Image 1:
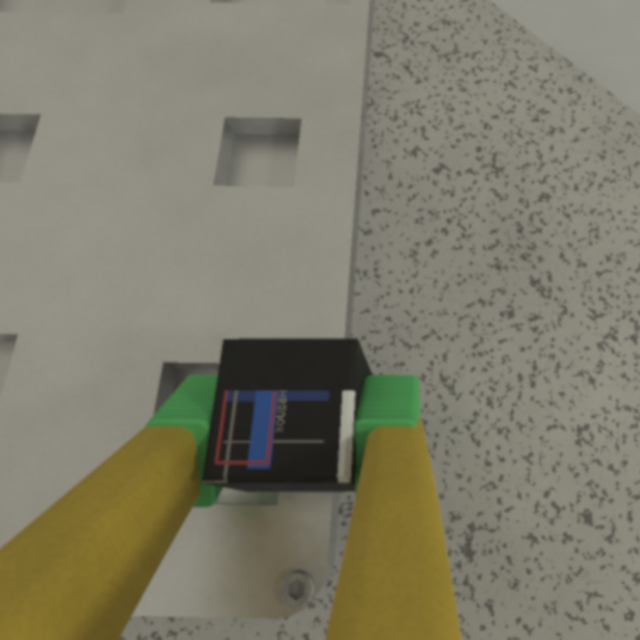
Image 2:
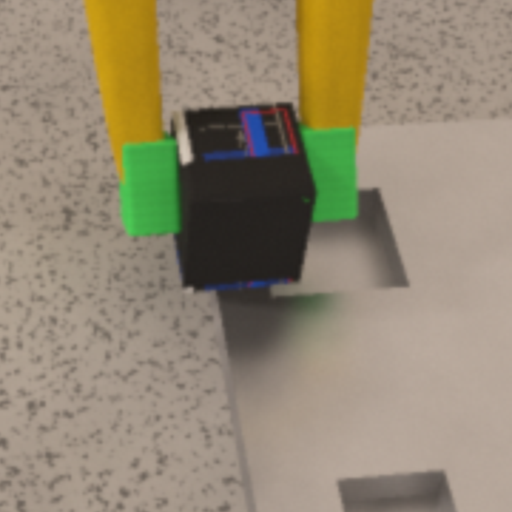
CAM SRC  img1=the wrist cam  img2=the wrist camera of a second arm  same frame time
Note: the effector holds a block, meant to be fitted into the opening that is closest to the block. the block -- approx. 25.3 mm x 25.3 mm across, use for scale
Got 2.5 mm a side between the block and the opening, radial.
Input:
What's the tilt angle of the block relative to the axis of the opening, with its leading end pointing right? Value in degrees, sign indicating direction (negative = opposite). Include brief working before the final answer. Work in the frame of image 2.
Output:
Leading end at (232, 245)
30 mm back along its center line: (242, 150)
If it were straight, that would be at (241, 144)
The difference has a component of 2.5 px right
At about 4.98 px/mm, that's 2.5 / 4.98 = 0.5 mm
Its back end leans asin(0.5 / 30) = 1° that way, so its leading end points left
Answer: -1
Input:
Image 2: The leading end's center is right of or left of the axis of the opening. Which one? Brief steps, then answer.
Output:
Leading end at (232, 245), opening at (327, 240)
Gap along the axis ≈ 0.8 mm
Pushed straight in, it lands at (231, 247)
Its miss has a component of 93.8 px left
Scale that way ≈ 4.53 px/mm
Offset = 93.8 / 4.53 = 20.7 mm
Answer: Left
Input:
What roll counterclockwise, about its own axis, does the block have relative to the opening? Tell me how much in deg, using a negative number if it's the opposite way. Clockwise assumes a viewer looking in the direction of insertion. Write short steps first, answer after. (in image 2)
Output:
Across its leading end, its midline runs from (179, 249) to (283, 240)
Matched to the opening, that would run from (179, 249) to (284, 241)
So it's rolled about 1° counterclockwise
Answer: 1
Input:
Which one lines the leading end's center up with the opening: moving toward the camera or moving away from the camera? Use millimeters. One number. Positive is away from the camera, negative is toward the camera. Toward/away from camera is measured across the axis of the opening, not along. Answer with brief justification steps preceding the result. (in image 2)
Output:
Image 2: leading end at (232, 245), opening at (327, 240)
Image 1: leading end at (313, 430), opening at (217, 430)
Let g be the gap along the axis, d the offset away from image 2's camera, and s the offset to the right in image 2
s ≈ -20.7 mm
In image 2 it looks -4.6 mm out along the axis: 0.69 g + 0.72 d + 0.04 s = -4.6
In image 1 it looks -4.9 mm across the axis (down is positive): 1.0 d - 0.05 s = -4.9
Solving: g = 0.7 mm, d = -5.9 mm
Answer: 5.9
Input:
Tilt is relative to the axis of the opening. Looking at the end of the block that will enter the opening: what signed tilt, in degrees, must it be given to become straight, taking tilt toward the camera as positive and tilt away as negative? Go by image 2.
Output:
3°
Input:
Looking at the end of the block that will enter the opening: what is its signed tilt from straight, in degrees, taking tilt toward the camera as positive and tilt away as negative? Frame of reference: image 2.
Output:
-3°
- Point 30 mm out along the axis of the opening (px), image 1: (162, 416)
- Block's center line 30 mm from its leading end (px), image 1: (283, 406)
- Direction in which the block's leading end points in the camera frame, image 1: [0.00, 0.43, 0.90]
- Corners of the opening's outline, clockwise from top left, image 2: (249, 196), (378, 188), (410, 286), (272, 296)
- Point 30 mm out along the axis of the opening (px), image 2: (345, 139)
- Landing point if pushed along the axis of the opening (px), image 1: (314, 431)
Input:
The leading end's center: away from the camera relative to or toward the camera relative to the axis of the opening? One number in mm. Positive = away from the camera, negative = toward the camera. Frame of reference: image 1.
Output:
-20.7
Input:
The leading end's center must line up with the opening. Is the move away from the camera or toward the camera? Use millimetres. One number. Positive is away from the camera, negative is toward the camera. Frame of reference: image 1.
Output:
20.7
